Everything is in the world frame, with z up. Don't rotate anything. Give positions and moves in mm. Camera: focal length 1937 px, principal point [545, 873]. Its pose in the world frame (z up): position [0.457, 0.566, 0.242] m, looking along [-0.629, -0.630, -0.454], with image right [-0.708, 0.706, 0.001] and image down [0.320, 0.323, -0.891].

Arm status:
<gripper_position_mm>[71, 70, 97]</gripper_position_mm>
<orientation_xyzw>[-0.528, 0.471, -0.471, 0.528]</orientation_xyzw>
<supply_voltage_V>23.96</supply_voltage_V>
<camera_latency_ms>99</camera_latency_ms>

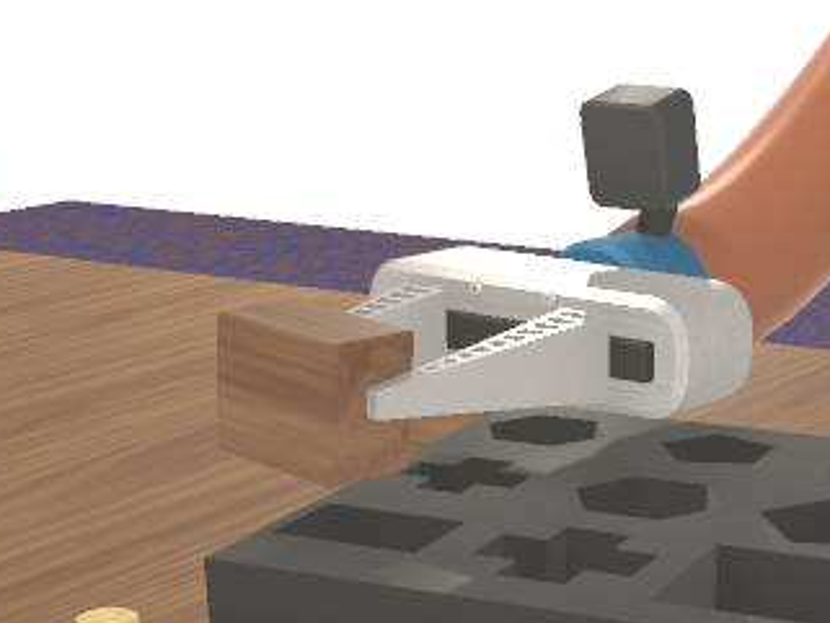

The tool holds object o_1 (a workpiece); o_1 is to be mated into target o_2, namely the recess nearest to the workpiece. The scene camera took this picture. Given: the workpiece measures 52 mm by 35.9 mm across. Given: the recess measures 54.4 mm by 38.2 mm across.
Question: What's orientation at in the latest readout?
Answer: [-0.528, 0.471, -0.471, 0.528]
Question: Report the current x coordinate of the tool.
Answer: 71
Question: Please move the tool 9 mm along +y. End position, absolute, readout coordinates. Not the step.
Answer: [71, 79, 97]
